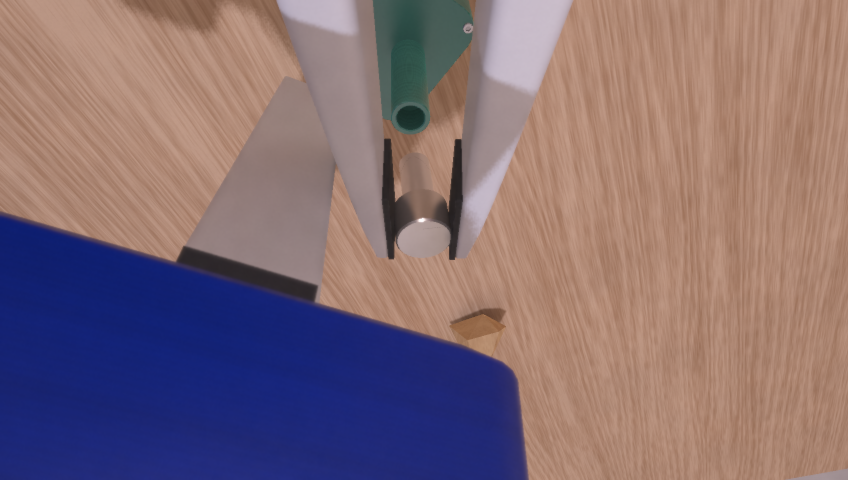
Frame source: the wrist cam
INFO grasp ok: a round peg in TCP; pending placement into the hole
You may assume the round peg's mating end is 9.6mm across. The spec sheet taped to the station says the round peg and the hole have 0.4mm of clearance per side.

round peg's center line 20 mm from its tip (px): (419, 205)
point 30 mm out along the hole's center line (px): (412, 166)
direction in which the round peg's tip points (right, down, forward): [-0.10, -0.73, 0.68]
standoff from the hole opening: 38.3 mm
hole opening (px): (410, 118)

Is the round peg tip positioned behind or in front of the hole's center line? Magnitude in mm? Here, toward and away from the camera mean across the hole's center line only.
in front, 8.1 mm

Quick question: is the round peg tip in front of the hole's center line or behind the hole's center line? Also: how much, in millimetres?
in front, 8.1 mm
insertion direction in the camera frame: [-0.04, -0.68, 0.73]
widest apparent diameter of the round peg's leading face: 21 px
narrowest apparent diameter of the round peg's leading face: 16 px

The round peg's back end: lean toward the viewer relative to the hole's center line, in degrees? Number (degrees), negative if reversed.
-4

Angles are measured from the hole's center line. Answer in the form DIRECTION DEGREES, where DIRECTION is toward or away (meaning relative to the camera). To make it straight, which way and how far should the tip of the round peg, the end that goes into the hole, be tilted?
away 4
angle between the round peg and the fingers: 72 deg

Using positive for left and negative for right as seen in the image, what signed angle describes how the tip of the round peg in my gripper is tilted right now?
3°

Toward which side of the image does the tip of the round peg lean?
Left
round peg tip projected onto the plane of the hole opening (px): (411, 99)
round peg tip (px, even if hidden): (413, 161)
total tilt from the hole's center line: 5 deg
